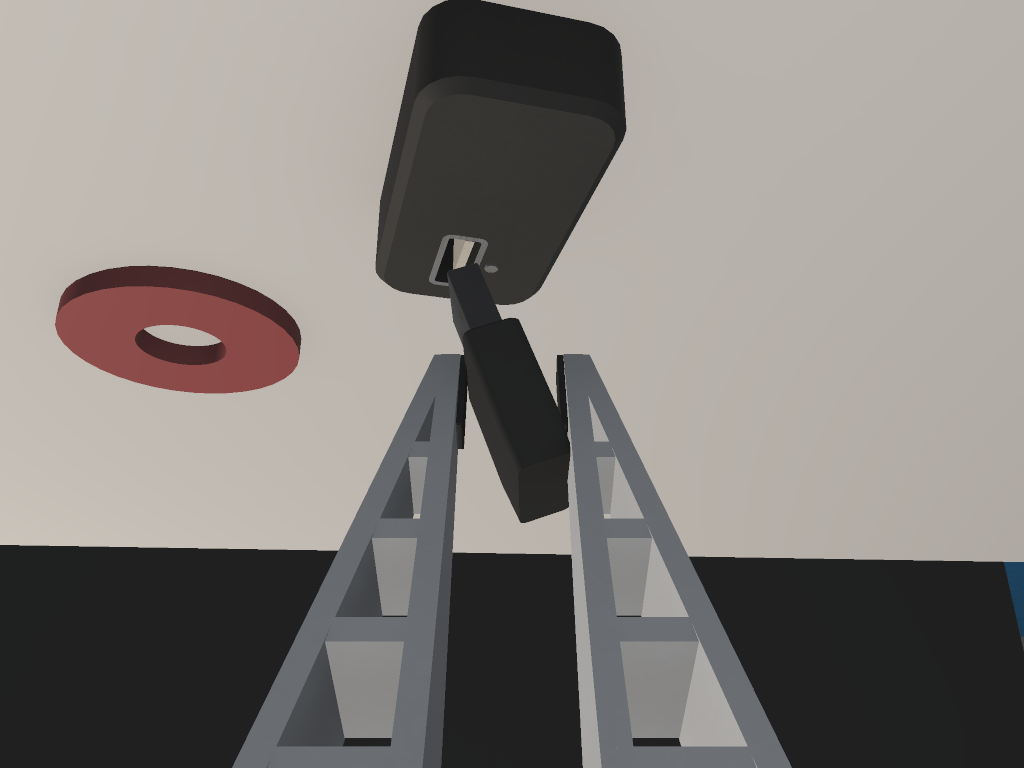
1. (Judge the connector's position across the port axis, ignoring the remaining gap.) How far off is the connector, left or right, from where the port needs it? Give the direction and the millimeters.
1.2 mm right

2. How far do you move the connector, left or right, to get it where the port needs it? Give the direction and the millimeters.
1.2 mm left

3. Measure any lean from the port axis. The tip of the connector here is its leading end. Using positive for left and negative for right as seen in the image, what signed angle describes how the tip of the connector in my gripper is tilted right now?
19°

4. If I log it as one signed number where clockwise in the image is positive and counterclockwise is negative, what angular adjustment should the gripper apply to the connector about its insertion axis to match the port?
14°

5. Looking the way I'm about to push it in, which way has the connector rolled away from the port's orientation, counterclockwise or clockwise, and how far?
Counterclockwise, 14°.

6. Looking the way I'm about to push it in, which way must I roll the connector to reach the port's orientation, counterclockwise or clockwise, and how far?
Clockwise, 14°.

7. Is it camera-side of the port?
Yes.

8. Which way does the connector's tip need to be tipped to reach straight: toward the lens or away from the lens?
Toward the lens, by 9°.
